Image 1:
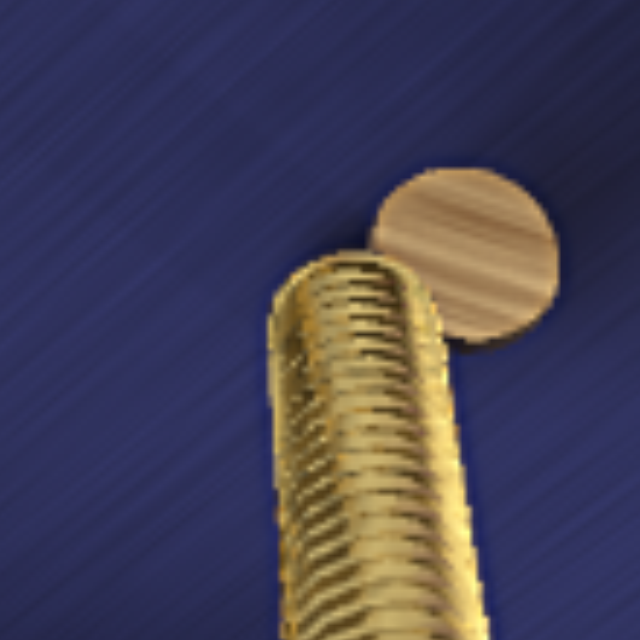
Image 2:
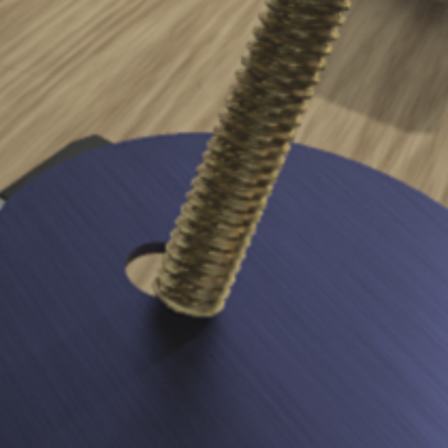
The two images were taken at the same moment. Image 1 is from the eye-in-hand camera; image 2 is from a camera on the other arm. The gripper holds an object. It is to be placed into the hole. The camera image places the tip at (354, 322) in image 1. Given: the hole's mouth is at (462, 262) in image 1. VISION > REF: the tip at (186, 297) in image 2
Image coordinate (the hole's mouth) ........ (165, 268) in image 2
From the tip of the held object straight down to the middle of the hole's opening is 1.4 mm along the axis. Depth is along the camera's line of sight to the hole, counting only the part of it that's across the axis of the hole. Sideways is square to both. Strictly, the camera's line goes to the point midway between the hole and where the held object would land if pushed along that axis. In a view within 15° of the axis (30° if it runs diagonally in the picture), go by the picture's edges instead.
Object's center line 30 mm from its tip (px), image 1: (383, 628)
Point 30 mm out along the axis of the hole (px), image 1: (358, 466)
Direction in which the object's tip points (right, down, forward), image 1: [-0.10, -0.59, 0.80]
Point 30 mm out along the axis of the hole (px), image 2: (201, 86)
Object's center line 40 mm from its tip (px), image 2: (300, 19)
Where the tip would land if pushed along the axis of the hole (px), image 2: (184, 305)
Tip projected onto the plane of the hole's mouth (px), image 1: (358, 313)
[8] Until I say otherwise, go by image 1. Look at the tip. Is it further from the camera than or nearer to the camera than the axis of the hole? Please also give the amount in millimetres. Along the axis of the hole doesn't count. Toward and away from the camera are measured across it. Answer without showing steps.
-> Further, 5.9 mm
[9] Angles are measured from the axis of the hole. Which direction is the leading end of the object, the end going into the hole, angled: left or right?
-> left
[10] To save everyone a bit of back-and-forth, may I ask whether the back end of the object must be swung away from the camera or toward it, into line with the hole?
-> Toward
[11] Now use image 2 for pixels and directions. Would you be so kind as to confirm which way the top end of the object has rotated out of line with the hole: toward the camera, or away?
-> Away
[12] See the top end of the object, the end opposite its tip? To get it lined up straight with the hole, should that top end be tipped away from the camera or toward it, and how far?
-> Toward the camera, 14 degrees.
